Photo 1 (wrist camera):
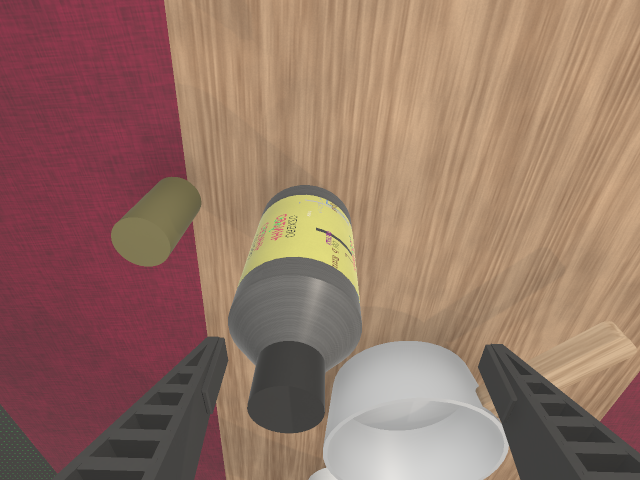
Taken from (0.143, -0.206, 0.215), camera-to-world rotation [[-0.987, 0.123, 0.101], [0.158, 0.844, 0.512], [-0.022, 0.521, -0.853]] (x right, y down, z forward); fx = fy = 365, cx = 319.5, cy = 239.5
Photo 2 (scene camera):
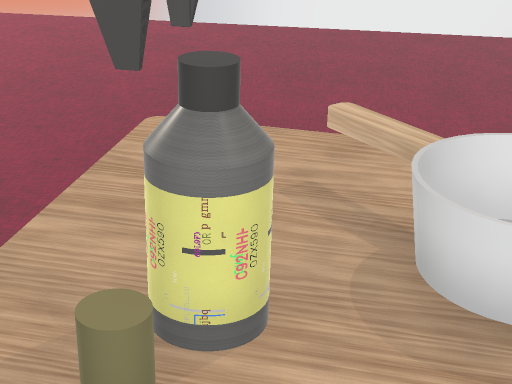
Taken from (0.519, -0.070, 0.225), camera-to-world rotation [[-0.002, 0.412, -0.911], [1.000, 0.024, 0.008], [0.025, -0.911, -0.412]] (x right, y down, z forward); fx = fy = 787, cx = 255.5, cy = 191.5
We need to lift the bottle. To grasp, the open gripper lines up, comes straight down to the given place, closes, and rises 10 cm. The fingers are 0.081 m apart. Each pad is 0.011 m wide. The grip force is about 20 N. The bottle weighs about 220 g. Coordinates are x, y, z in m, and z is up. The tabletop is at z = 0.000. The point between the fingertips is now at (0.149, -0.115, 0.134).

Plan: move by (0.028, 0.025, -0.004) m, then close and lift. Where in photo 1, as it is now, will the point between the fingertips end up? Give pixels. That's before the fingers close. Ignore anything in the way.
(283, 396)

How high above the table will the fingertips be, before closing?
0.130 m

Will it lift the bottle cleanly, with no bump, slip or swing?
Yes

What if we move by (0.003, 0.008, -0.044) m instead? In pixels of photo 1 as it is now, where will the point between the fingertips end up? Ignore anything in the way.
(343, 286)

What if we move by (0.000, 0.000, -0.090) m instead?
(343, 219)

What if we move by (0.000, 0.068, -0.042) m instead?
(363, 379)

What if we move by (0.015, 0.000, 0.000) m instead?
(306, 356)

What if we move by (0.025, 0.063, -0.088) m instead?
(316, 314)

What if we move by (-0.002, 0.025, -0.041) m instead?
(359, 318)

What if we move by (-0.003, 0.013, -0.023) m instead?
(360, 327)

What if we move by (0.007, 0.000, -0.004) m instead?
(330, 344)
